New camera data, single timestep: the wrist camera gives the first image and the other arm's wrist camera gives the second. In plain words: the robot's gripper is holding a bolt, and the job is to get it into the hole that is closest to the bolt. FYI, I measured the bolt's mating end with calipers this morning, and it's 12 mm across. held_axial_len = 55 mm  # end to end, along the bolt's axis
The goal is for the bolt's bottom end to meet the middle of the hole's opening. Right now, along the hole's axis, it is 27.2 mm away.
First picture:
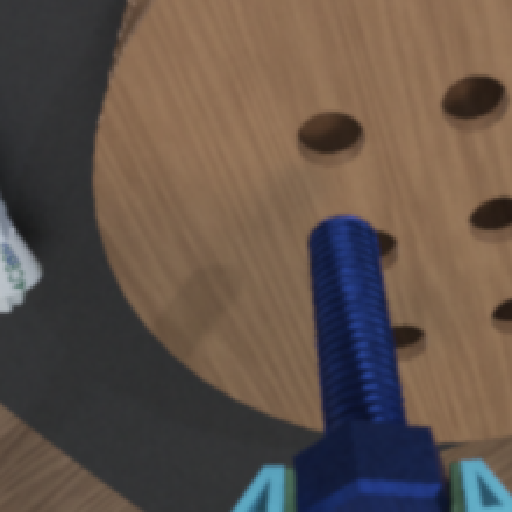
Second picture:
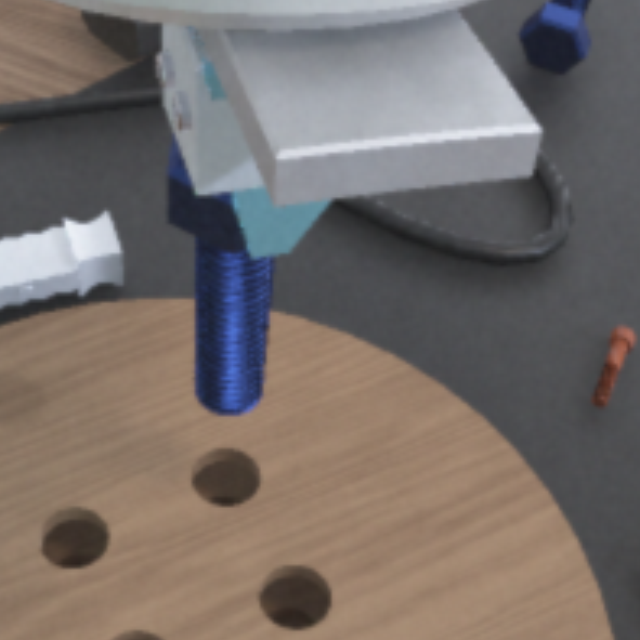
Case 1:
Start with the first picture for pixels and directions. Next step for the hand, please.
It's lined up and straight, so guide it straight in.
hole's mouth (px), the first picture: (330, 139)
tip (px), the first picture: (341, 239)
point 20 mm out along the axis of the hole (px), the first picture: (338, 209)
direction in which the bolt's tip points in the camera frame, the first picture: [-0.14, -0.62, 0.77]
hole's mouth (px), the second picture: (226, 477)
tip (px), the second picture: (228, 389)
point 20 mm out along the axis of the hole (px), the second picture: (229, 414)
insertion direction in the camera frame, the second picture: [-0.02, 0.46, 0.89]
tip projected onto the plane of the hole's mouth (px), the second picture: (224, 477)
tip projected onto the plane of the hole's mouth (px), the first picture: (331, 141)
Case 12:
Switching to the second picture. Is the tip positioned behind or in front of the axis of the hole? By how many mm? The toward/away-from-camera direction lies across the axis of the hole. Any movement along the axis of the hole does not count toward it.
in front, 0.2 mm
